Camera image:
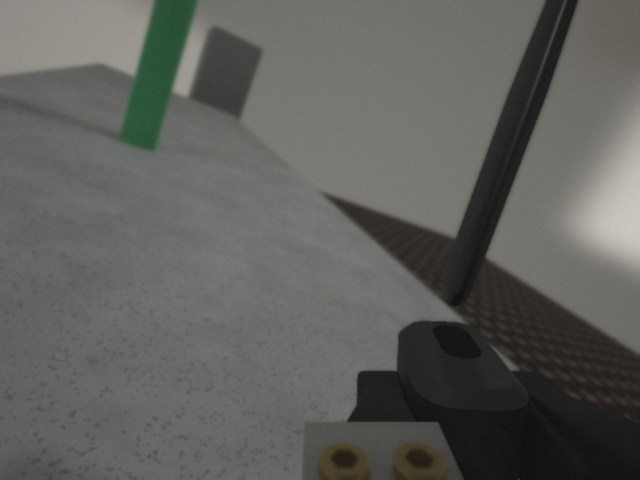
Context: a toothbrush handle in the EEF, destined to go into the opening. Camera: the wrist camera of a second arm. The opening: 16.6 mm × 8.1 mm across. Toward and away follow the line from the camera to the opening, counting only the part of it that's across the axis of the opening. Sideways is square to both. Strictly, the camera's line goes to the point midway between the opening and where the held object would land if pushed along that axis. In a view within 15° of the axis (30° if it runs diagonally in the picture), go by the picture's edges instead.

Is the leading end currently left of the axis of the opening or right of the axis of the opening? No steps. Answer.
Left

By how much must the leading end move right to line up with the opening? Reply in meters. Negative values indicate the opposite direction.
0.0020

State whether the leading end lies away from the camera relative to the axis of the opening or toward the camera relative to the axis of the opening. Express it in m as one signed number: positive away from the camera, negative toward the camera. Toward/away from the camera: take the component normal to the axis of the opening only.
0.0160

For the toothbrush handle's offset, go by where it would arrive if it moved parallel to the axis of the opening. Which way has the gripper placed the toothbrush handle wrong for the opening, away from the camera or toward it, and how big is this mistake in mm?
Away from the camera, 16.0 mm.

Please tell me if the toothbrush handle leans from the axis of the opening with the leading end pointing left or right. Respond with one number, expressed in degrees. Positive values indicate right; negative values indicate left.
-15

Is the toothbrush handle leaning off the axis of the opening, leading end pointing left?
Yes

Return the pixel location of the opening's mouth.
[455, 340]

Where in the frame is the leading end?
[449, 301]

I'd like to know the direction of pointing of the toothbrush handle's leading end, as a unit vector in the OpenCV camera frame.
[-0.27, 0.94, 0.20]

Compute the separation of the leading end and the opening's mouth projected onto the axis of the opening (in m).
0.0034 m

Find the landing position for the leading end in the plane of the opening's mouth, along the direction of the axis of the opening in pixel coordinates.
[448, 313]
